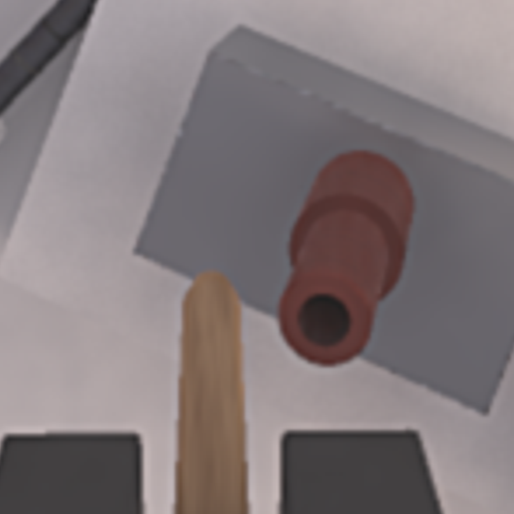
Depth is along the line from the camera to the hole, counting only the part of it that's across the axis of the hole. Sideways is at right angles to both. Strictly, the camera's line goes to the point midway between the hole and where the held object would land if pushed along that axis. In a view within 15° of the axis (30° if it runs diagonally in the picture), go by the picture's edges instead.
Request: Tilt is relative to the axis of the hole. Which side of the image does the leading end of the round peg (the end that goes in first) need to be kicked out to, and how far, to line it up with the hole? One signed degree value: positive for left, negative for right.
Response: -14°

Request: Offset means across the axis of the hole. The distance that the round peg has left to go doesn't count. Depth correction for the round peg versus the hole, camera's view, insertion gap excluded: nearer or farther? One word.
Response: farther

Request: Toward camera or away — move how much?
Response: 9.0 mm away from the camera.

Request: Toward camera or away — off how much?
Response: 9.0 mm toward the camera.

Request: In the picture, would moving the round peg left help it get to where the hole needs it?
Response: No

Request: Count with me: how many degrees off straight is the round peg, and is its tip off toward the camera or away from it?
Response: 3 degrees, toward the camera.

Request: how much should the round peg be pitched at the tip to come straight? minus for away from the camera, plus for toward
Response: -3°
